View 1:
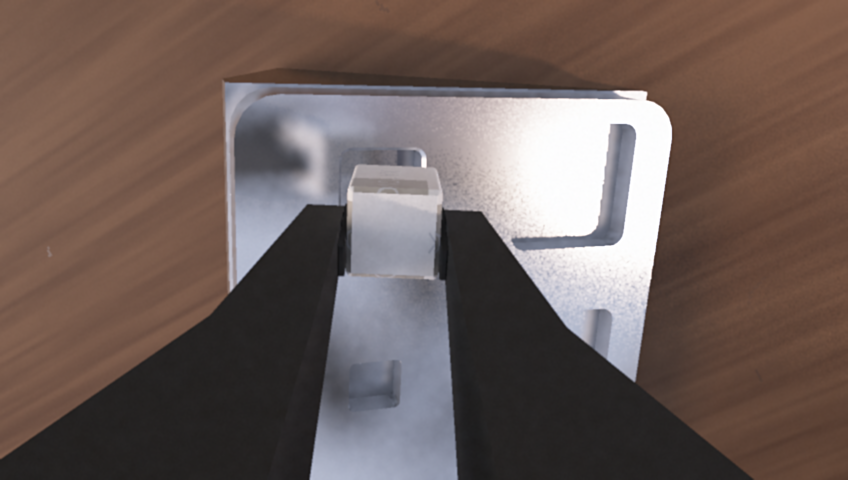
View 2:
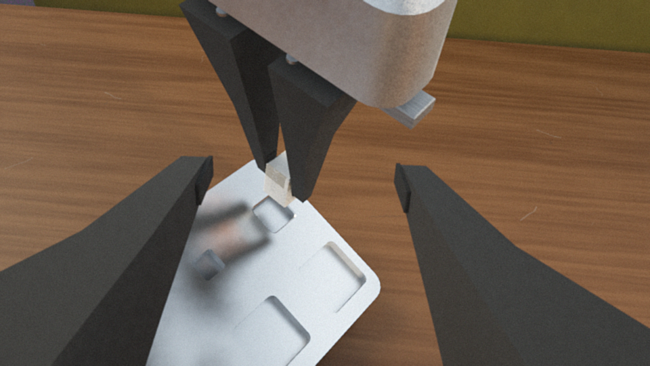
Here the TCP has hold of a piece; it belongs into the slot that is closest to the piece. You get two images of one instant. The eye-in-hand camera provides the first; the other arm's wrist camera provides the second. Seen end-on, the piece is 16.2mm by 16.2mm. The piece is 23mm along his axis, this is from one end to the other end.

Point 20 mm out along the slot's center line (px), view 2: (284, 197)
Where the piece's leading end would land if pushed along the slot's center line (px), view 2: (273, 206)

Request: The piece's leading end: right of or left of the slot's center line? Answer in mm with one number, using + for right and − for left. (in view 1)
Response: -2.5

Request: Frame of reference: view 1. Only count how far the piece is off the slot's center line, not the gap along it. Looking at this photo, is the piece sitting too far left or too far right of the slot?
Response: It's sitting too far left.
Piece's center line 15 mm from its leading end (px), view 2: (286, 173)
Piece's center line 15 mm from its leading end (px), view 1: (394, 223)

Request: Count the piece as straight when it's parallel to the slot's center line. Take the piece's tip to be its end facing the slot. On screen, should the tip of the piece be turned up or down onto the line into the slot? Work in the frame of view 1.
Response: up

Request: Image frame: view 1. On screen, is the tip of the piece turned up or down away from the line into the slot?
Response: down
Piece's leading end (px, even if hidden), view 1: (394, 204)
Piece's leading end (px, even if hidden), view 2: (283, 192)
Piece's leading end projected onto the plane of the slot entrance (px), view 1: (371, 183)
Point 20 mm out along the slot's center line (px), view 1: (407, 214)

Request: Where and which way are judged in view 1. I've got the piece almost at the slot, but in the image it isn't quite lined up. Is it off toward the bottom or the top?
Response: top

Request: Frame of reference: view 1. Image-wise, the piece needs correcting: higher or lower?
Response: Lower
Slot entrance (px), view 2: (274, 212)
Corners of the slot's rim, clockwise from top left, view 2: (251, 209), (274, 191), (296, 215), (273, 233)
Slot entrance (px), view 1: (382, 191)
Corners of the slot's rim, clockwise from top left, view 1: (342, 151), (423, 150), (419, 229), (340, 232)

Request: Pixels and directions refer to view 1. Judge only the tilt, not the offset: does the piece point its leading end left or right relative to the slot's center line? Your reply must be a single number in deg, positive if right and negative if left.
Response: 16

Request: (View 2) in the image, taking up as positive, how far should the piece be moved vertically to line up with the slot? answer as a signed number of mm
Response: -3.2 mm

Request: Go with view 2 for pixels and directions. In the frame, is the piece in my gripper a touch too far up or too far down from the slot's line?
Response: up
